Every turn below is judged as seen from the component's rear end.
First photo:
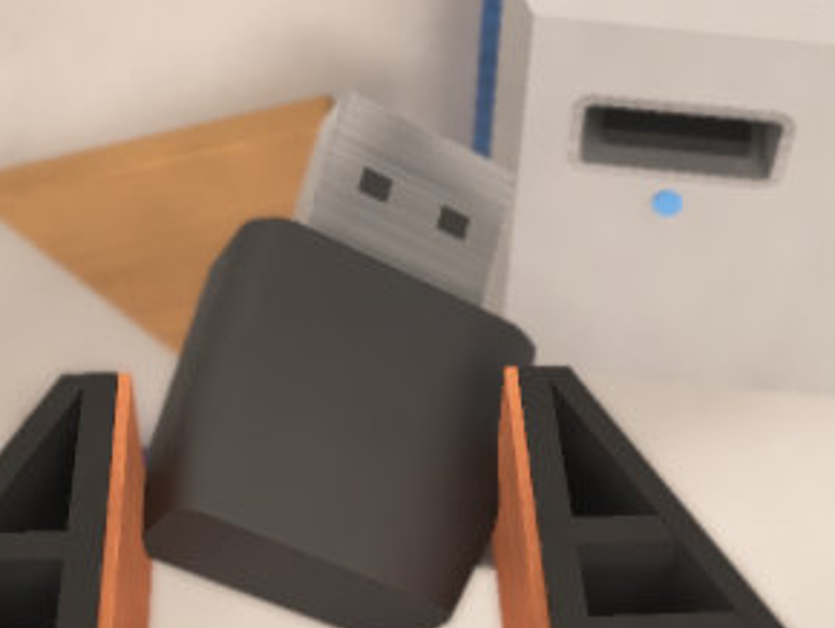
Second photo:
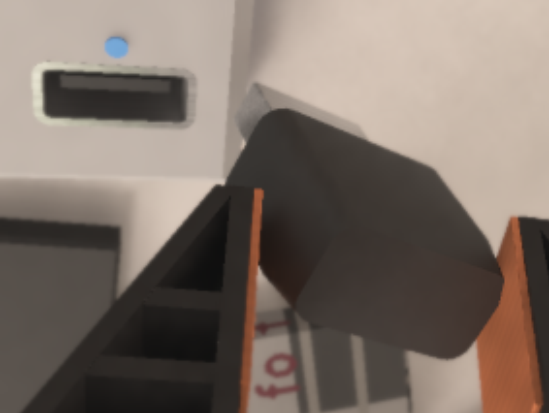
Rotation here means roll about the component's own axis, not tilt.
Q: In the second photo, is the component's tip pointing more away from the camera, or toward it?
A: away
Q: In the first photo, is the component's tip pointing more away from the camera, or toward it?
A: away
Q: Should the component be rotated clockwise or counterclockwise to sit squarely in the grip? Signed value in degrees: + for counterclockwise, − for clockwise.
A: 23
